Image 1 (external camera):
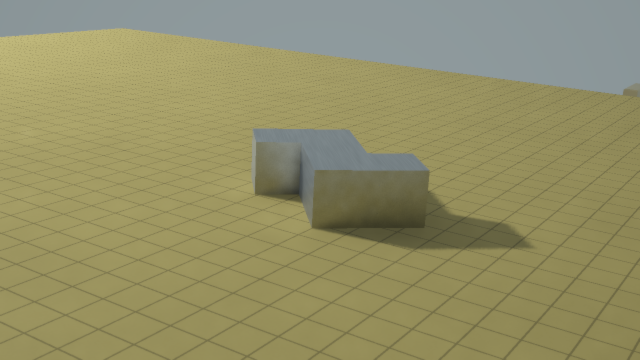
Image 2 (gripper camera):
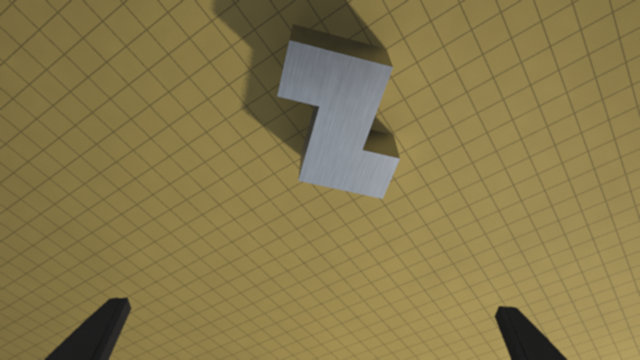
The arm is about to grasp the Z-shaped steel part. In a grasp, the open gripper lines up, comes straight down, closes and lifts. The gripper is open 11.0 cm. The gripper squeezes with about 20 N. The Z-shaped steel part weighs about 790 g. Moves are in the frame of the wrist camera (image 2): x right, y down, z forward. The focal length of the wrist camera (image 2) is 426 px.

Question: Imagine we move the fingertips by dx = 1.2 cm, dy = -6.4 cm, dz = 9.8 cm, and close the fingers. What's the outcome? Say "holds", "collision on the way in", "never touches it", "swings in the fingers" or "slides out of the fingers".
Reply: never touches it

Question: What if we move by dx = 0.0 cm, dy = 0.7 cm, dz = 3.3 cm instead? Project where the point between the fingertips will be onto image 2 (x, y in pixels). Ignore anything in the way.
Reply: (315, 299)

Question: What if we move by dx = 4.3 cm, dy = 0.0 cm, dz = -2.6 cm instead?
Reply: (490, 339)

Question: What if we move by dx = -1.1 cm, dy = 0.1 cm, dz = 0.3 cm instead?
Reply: (278, 307)

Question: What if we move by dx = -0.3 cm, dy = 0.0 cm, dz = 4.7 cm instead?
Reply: (307, 272)
